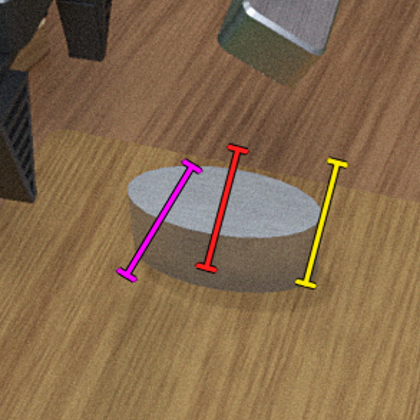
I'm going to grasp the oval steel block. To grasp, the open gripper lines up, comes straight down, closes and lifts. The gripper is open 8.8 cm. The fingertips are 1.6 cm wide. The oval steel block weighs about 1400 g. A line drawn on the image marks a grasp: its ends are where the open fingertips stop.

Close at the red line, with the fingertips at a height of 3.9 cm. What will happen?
It's held firmly, and lifts cleanly.
